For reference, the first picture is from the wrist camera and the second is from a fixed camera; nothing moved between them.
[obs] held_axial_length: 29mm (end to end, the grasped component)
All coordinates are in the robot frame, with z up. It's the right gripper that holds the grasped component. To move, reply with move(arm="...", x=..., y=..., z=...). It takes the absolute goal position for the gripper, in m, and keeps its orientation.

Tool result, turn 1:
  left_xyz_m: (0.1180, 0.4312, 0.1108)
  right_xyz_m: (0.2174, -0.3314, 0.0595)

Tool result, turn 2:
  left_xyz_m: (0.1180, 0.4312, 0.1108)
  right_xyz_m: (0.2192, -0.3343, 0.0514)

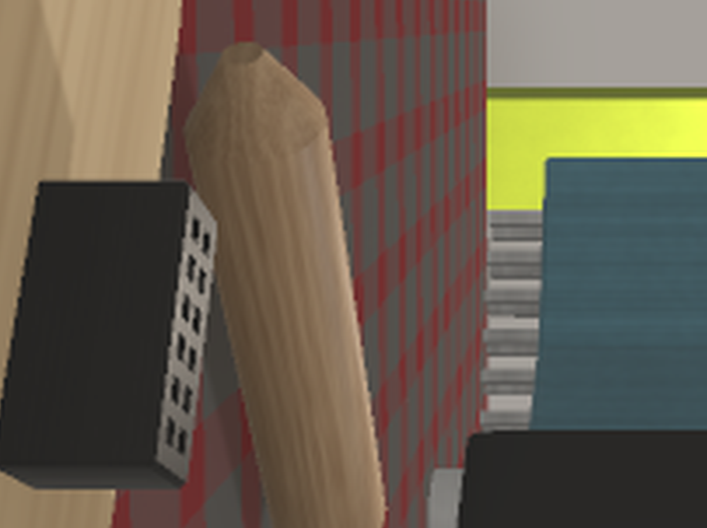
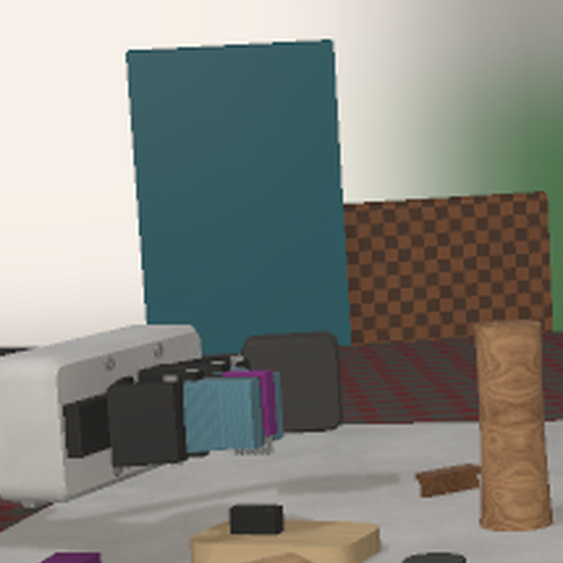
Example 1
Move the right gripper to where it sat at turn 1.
move(arm="right", x=0.2174, y=-0.3314, z=0.0595)
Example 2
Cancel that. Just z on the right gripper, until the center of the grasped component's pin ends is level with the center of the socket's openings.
move(arm="right", x=0.2192, y=-0.3343, z=0.0332)
